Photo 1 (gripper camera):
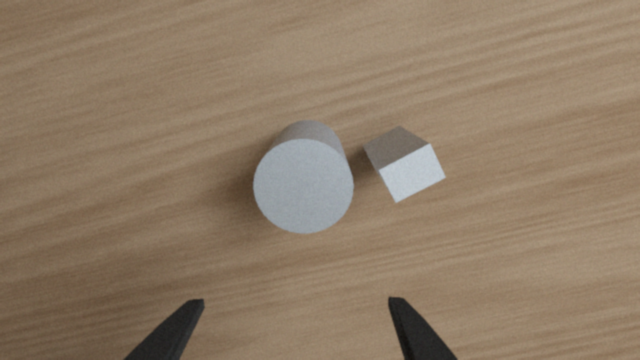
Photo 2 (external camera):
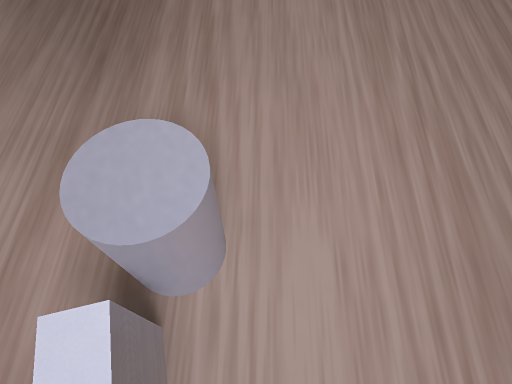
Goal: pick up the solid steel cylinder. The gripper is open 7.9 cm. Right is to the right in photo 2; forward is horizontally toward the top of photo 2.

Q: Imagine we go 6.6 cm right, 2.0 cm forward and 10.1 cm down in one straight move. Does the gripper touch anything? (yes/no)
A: yes
